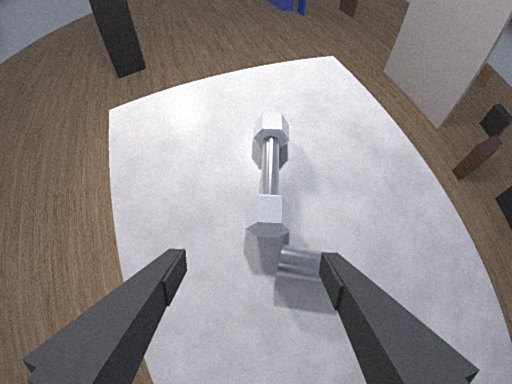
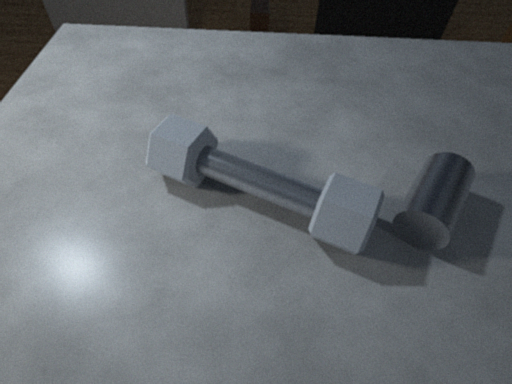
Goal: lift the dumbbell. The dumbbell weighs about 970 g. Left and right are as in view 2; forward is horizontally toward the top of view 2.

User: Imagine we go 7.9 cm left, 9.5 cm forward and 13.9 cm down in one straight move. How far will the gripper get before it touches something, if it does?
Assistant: About 16.3 cm
